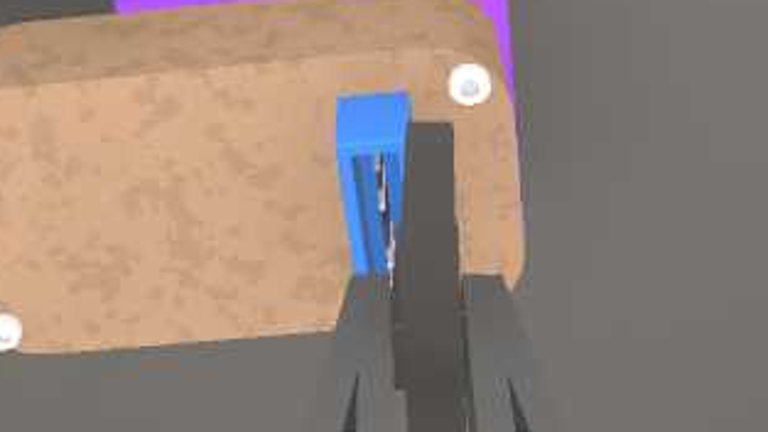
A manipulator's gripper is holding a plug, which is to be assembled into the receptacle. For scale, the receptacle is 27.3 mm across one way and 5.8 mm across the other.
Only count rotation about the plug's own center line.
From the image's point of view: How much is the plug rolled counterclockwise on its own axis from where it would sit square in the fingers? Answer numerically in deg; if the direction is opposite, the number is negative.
3
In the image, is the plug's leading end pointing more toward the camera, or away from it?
Away
